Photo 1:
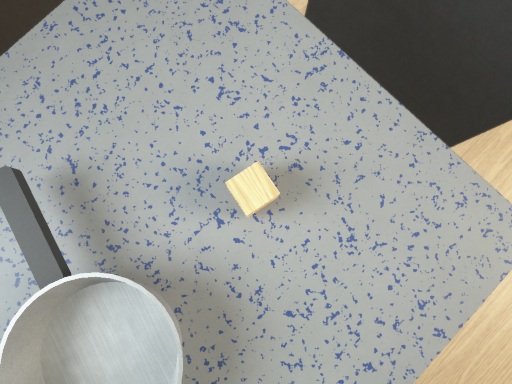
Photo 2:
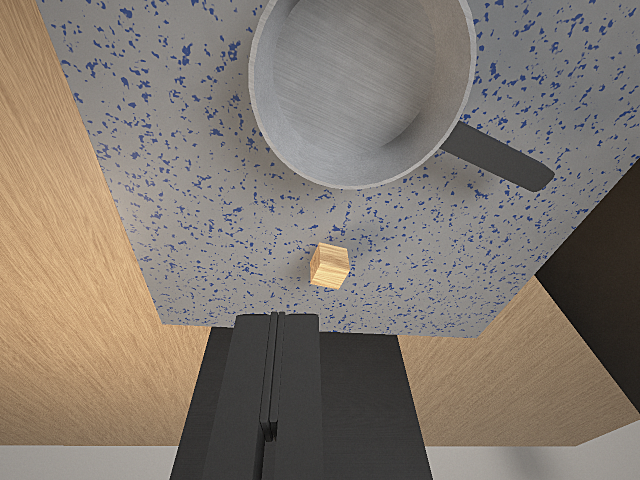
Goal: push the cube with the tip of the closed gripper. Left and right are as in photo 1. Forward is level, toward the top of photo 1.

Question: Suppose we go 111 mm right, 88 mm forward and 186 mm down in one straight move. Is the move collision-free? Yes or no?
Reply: Yes
